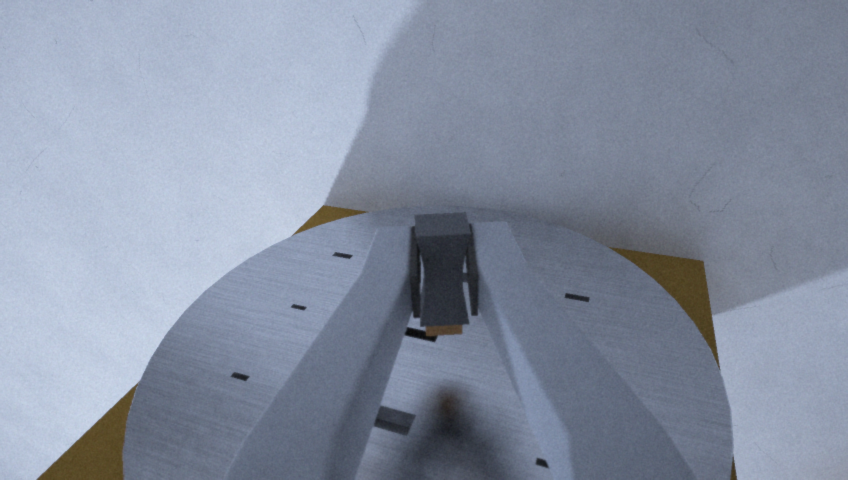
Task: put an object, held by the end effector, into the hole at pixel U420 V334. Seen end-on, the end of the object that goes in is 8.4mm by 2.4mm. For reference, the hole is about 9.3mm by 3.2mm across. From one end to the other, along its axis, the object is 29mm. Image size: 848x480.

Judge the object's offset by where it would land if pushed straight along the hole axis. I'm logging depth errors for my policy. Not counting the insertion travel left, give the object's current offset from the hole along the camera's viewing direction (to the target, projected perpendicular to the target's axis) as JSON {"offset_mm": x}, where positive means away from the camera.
{"offset_mm": -10.2}
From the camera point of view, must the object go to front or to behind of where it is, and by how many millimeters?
To behind, 10.2 mm
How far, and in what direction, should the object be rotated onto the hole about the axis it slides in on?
22 degrees clockwise
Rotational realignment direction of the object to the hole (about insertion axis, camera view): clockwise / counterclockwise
clockwise
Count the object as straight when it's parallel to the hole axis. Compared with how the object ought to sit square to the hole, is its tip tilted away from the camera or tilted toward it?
Toward it
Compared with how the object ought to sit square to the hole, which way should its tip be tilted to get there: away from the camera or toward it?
Away from the camera
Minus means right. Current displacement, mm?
-5.9 mm
